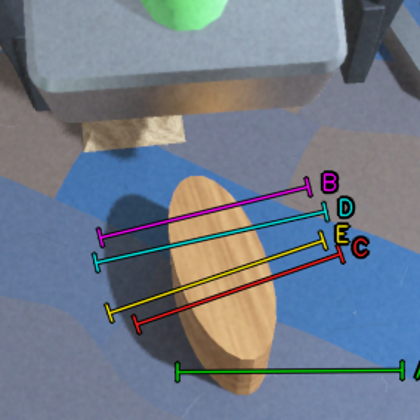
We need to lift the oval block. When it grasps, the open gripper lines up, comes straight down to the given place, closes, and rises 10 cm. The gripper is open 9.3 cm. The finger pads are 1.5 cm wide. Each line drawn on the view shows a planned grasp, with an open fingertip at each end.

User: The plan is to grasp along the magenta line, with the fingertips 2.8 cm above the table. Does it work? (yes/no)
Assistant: yes
